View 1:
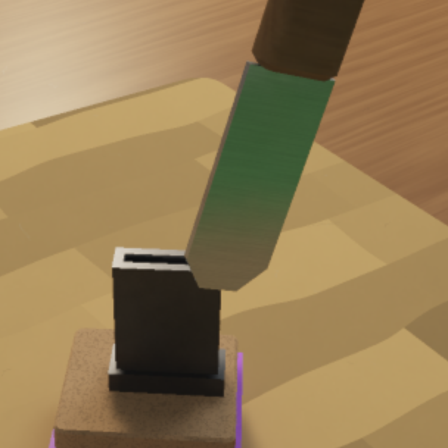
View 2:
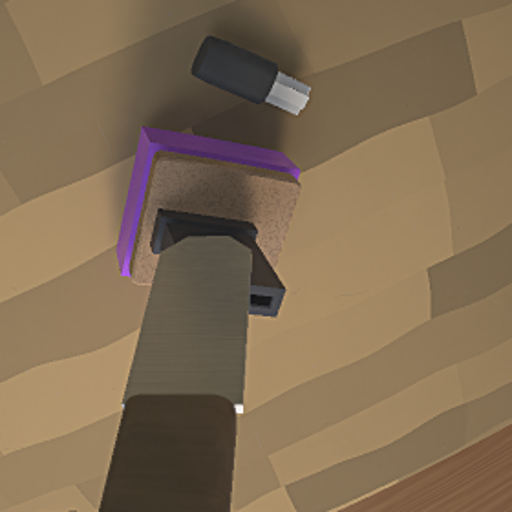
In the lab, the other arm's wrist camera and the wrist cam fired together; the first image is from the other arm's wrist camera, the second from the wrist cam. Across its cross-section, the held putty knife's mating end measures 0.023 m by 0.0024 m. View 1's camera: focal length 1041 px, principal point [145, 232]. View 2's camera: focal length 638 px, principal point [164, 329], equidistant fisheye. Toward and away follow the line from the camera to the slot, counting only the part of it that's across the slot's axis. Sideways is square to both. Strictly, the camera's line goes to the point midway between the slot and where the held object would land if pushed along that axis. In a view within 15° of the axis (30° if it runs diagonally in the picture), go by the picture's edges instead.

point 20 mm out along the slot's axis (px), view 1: [168, 198]
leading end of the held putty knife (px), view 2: [208, 238]
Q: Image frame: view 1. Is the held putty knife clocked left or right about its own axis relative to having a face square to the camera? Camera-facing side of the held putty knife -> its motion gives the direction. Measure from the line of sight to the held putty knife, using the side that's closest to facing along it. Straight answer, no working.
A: right
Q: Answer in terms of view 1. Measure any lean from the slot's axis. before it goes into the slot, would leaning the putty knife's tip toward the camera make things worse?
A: yes
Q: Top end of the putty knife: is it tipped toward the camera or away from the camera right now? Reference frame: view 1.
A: away
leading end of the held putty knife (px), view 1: [217, 288]
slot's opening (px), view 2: [233, 298]
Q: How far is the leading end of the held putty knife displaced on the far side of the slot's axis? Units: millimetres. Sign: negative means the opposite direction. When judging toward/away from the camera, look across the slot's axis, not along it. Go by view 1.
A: -20.3
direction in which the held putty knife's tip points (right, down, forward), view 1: [-0.26, 0.88, 0.40]
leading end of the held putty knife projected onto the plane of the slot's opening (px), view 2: [203, 229]
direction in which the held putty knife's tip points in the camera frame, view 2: [0.13, -0.64, 0.76]
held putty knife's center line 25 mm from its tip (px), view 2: [199, 295]
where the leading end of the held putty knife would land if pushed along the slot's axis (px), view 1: [216, 304]
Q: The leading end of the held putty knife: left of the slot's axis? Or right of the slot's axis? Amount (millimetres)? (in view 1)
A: 13.4 mm right
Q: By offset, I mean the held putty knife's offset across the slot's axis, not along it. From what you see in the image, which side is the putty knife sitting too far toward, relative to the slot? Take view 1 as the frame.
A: The right
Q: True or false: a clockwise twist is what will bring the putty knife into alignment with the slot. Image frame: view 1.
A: True
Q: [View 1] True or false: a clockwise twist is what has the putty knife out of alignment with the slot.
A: False
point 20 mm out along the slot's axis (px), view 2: [252, 336]
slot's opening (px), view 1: [167, 259]
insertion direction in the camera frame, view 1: [0.01, 0.83, 0.55]
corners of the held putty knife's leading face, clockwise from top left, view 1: [197, 285], [234, 289], [236, 291], [199, 287]
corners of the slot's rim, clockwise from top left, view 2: [196, 288], [273, 297], [269, 307], [193, 298]
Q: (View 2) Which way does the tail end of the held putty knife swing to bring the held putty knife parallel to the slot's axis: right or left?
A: right
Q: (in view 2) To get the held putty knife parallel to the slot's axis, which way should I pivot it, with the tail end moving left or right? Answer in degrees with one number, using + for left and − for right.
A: -18
